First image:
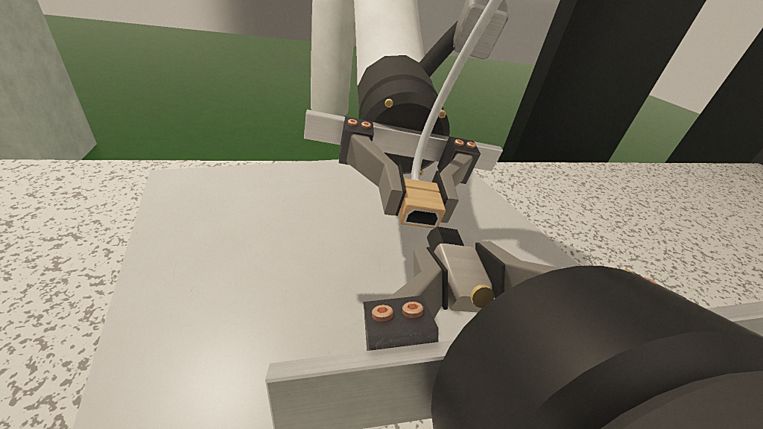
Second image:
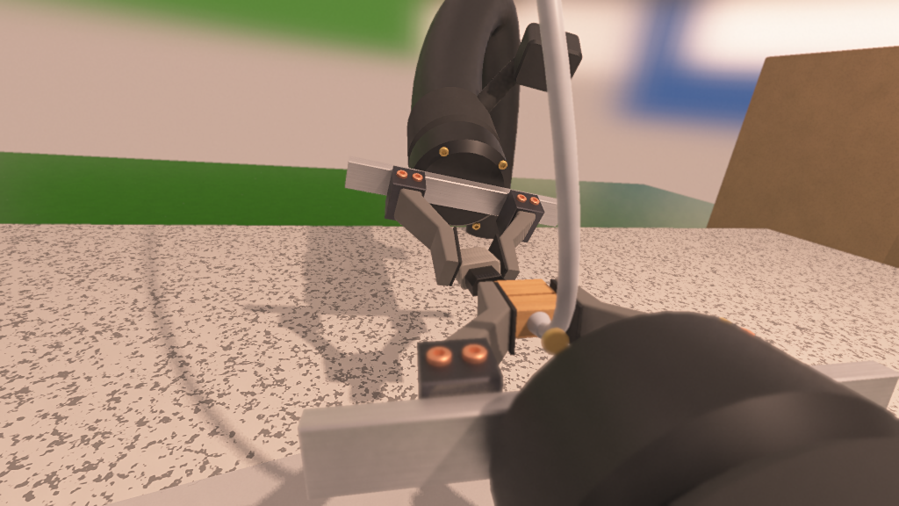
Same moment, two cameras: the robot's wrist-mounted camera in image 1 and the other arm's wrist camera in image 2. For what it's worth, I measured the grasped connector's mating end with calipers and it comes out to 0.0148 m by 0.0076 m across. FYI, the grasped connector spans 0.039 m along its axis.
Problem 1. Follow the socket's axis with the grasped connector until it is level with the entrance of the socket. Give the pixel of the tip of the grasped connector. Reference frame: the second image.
[495, 294]

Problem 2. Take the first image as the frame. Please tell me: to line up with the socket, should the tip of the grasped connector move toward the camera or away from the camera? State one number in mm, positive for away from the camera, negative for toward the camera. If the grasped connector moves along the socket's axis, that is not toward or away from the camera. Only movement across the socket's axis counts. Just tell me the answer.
-3.9

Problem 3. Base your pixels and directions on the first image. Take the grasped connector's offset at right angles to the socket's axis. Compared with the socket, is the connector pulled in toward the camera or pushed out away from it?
Pushed out

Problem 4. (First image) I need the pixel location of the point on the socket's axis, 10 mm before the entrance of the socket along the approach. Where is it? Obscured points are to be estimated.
[426, 232]

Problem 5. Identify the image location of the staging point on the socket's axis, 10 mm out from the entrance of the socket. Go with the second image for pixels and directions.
[510, 285]

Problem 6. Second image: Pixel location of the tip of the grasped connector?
[489, 285]

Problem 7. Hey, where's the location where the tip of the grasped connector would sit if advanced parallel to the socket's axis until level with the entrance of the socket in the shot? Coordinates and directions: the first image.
[439, 219]

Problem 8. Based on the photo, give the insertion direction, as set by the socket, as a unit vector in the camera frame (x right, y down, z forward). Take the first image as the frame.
[-0.06, -0.66, 0.75]

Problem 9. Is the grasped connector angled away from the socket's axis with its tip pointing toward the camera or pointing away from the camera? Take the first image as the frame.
Toward

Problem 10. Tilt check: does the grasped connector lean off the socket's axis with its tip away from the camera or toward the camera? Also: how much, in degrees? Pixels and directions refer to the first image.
2° toward

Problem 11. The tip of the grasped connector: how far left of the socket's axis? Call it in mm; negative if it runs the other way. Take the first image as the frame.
-7.8

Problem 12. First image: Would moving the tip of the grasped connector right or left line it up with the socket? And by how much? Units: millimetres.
7.8 mm left

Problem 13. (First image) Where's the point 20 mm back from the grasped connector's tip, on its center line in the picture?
[456, 266]

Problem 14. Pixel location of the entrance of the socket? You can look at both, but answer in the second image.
[517, 294]

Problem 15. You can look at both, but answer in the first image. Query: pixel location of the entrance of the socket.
[422, 217]

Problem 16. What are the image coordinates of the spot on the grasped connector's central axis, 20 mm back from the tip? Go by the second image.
[476, 269]

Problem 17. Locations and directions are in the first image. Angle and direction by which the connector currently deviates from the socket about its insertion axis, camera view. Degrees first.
5° clockwise

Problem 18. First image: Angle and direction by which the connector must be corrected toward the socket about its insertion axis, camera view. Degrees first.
5° counterclockwise

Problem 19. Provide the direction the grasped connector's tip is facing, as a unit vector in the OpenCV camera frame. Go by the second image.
[0.21, 0.29, -0.93]

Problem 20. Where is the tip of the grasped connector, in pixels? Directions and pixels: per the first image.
[443, 233]
